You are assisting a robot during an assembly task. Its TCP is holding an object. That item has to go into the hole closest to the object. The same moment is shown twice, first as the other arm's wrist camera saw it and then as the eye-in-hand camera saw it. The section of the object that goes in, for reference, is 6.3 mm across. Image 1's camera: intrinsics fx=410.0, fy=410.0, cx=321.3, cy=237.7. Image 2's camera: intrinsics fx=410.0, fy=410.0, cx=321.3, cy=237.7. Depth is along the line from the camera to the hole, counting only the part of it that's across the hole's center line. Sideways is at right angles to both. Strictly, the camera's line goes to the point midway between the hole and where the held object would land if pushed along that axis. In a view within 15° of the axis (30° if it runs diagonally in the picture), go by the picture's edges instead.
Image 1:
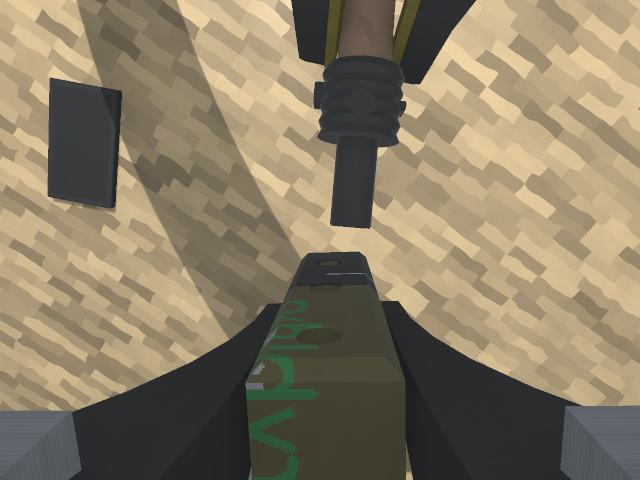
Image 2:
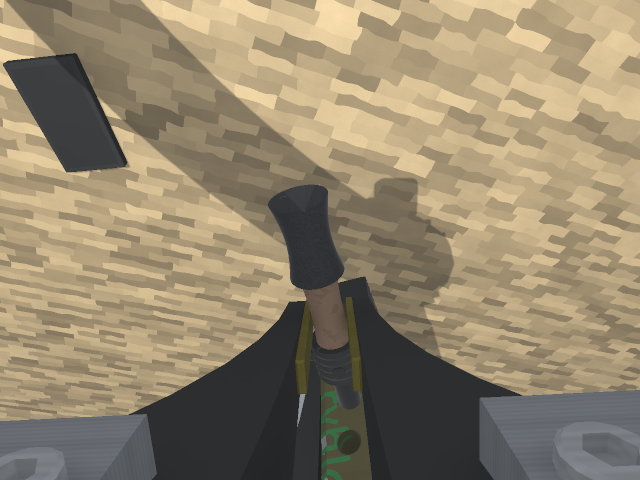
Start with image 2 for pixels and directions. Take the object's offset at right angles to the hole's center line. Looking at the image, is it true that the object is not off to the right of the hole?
No
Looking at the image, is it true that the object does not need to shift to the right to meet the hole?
Yes
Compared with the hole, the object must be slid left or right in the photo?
Left
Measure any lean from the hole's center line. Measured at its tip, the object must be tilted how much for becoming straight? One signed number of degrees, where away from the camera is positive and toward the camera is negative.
+3°
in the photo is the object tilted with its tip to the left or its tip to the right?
left
